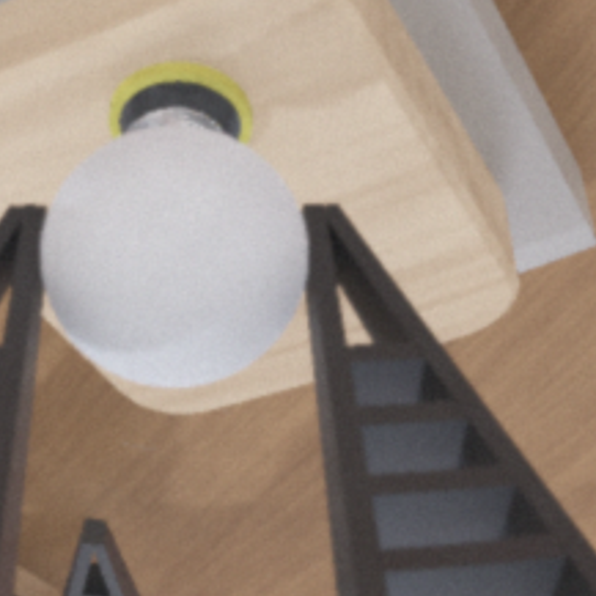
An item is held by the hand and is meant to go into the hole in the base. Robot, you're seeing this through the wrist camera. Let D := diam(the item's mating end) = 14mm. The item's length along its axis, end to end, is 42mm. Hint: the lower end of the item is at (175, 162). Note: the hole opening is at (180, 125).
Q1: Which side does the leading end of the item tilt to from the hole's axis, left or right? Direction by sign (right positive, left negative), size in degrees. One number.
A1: -1
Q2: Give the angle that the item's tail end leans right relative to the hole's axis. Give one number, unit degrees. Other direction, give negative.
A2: 1
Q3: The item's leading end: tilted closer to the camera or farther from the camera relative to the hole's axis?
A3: farther
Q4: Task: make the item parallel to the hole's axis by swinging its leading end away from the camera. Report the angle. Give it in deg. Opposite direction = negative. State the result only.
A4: -28
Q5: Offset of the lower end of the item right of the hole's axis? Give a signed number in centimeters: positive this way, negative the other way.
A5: -0.02
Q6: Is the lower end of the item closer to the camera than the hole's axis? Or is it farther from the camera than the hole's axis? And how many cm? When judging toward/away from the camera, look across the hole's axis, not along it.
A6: 0.07 cm closer
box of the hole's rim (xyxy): [118, 80, 241, 168]
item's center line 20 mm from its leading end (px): (174, 221)
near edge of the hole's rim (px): (183, 80)
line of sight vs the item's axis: 18°
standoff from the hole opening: 0.69 cm
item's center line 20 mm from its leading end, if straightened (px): (164, 295)
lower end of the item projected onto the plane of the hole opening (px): (179, 121)
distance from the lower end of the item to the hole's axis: 0.07 cm
